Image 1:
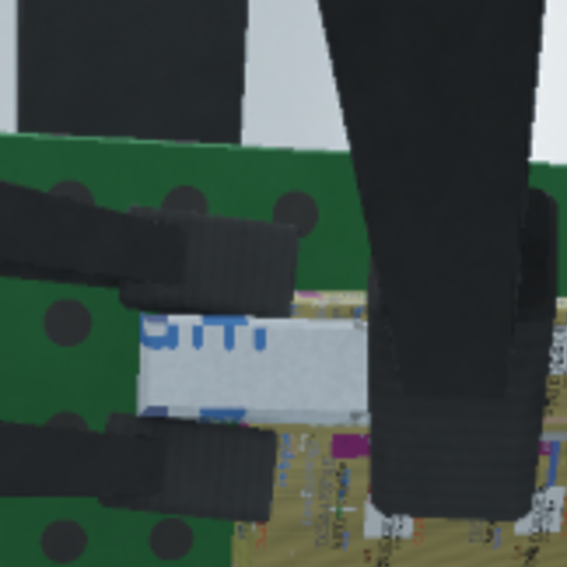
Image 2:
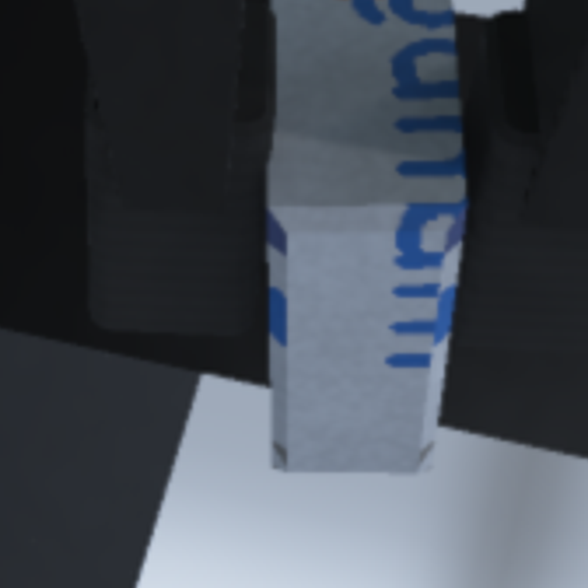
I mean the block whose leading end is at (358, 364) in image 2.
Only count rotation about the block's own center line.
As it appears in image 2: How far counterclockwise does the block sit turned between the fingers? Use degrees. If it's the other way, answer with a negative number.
5
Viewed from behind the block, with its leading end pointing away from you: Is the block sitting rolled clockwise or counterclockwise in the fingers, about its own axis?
clockwise
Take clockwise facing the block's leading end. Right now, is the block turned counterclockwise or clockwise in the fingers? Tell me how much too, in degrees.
5 degrees counterclockwise
